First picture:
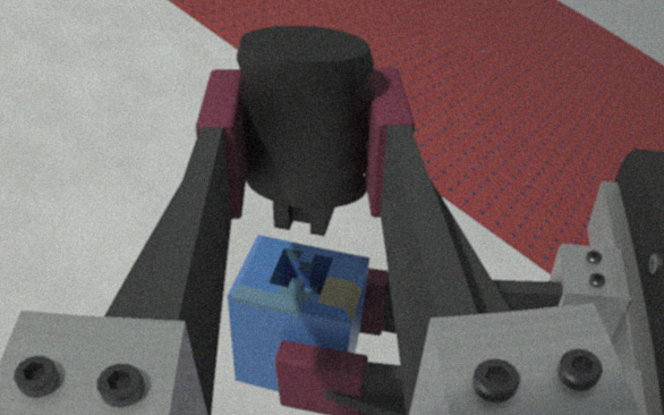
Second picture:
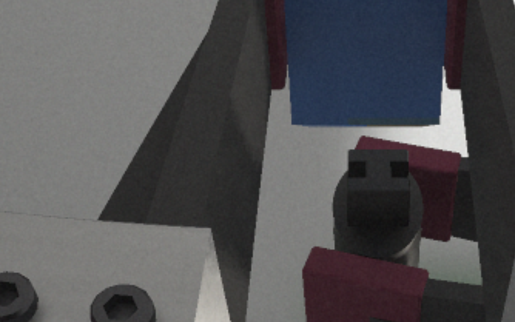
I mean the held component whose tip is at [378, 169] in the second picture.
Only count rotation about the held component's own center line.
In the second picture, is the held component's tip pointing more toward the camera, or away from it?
Toward
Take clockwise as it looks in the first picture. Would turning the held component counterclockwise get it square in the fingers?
Yes
